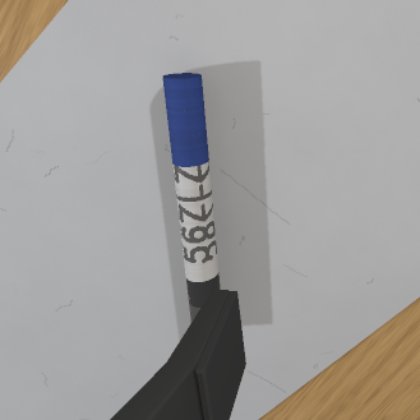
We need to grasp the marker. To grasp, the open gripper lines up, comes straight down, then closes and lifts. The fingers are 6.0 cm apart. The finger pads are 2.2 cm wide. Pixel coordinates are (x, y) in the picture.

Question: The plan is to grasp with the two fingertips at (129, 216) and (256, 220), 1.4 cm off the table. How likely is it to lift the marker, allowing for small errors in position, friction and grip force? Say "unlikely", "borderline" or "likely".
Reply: borderline
